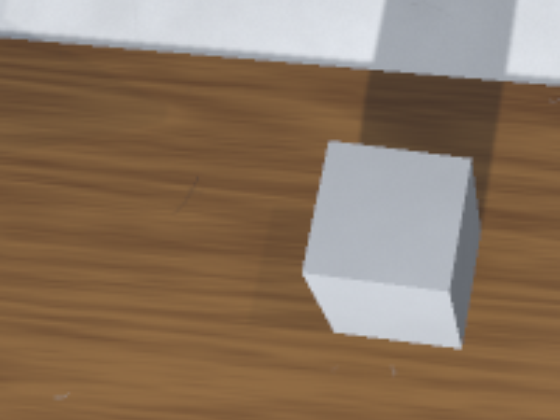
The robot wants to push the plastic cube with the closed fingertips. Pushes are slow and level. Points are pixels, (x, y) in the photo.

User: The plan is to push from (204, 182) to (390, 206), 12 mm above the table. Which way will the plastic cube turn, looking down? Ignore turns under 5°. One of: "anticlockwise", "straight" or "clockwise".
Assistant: clockwise
